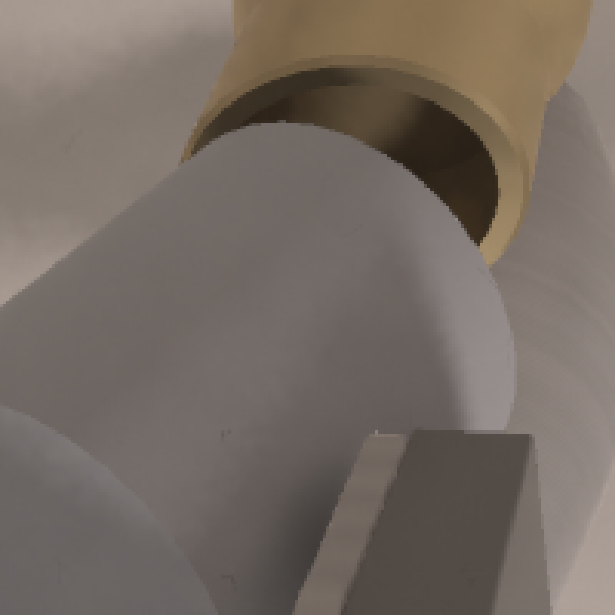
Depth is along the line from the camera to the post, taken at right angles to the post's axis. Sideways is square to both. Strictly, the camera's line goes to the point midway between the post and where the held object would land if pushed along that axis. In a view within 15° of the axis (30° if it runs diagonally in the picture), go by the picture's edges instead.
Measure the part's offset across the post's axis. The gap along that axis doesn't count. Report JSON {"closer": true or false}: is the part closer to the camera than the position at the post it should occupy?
{"closer": false}
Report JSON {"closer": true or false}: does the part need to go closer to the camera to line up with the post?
{"closer": true}
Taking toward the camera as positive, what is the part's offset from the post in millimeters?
-2.5 mm
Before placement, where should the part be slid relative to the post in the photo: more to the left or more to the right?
It should be slid more to the left.
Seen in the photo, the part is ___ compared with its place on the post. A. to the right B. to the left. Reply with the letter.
A
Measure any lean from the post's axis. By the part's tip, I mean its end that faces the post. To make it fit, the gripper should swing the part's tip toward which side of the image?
Left
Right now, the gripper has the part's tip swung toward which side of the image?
Right
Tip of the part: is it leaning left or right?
Right.
